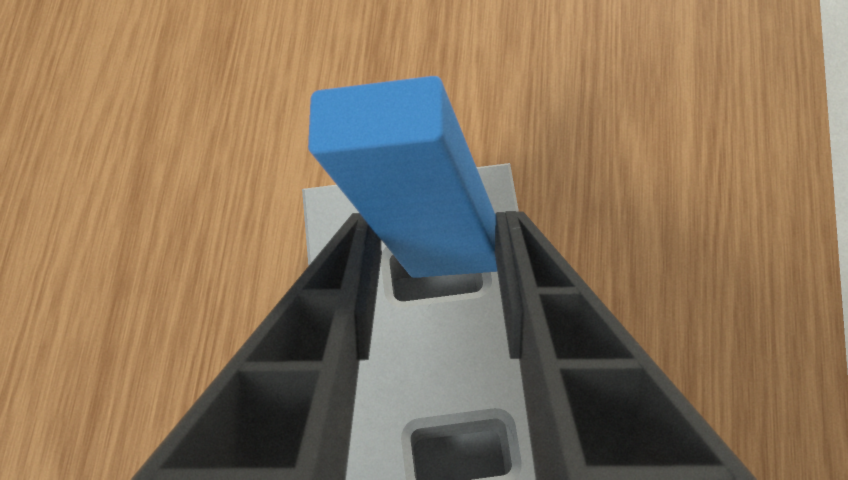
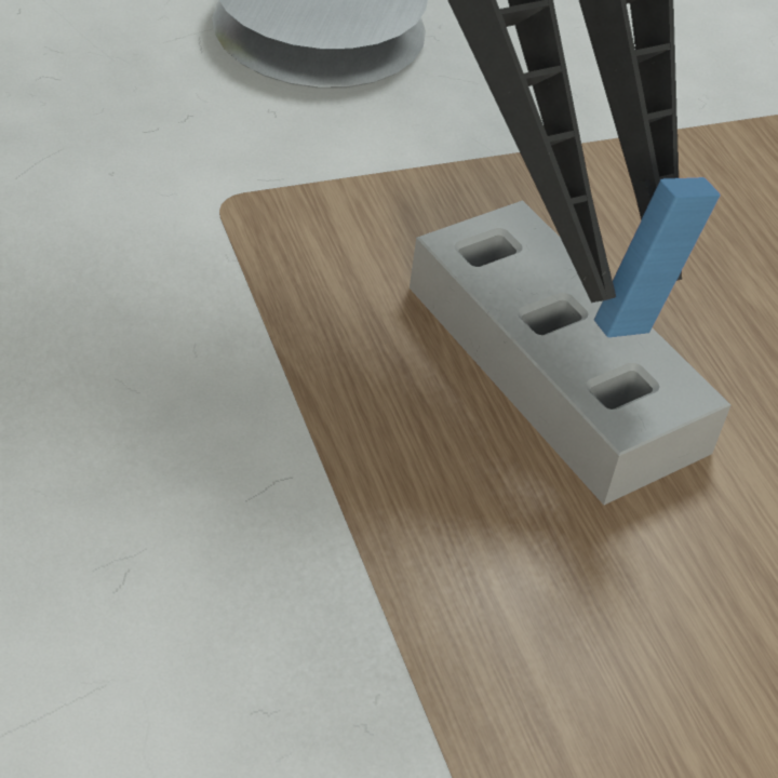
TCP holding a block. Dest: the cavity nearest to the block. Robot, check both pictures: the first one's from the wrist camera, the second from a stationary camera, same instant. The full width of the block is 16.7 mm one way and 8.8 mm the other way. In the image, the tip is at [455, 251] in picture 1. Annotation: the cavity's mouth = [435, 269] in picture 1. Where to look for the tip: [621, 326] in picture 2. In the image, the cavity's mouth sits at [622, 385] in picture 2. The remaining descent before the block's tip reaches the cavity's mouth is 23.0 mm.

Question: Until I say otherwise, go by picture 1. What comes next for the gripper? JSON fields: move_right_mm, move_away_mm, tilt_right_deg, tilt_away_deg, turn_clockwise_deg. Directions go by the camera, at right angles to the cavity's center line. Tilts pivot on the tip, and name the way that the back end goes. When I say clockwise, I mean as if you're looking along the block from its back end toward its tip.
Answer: {"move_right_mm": -3.6, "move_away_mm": 4.2, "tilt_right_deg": 12, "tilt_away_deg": 0, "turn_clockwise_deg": -7}
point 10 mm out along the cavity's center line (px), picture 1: [435, 253]
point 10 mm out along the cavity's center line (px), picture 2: [629, 363]
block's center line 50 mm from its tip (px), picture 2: [688, 191]
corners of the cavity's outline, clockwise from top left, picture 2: [588, 384], [635, 365], [656, 387], [610, 407]
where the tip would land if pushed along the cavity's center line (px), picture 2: [606, 379]
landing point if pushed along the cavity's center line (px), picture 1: [453, 289]
